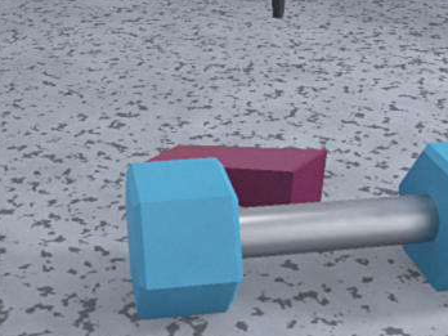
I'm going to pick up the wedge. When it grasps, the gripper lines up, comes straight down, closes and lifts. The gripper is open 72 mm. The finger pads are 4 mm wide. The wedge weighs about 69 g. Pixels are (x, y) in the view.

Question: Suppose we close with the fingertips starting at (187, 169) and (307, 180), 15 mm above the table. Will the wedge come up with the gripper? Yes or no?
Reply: No
